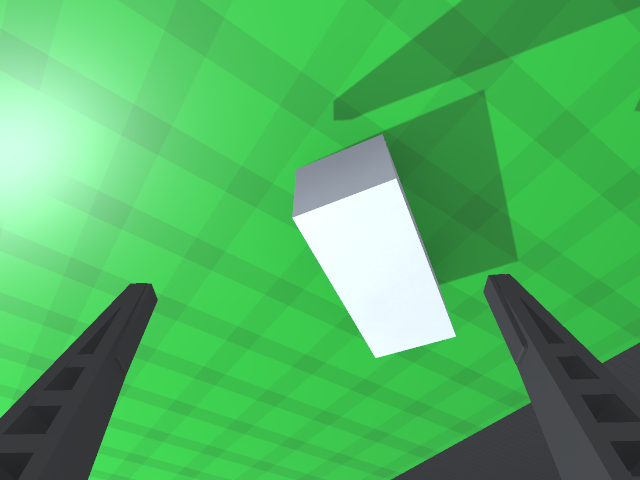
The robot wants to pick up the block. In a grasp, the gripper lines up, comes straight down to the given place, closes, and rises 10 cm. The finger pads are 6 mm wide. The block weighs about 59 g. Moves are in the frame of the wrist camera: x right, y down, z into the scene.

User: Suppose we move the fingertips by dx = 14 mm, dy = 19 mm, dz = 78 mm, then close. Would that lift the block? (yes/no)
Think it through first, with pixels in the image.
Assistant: Open fingertips: (258, 313) and (445, 308)
Their height above the table: 4 mm
Way in: clear.
The fingers overlap it by 25 mm from their tips.
They only catch its edge, so the first finger pushes it aside.
Answer: no

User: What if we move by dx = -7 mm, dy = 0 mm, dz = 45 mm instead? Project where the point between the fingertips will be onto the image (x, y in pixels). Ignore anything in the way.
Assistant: (300, 272)

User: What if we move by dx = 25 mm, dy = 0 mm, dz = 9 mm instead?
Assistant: (411, 283)

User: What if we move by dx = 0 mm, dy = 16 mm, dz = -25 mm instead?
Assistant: (319, 392)

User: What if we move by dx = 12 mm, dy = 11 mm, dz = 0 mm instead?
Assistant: (369, 332)

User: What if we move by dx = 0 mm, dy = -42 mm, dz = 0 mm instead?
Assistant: (319, 116)
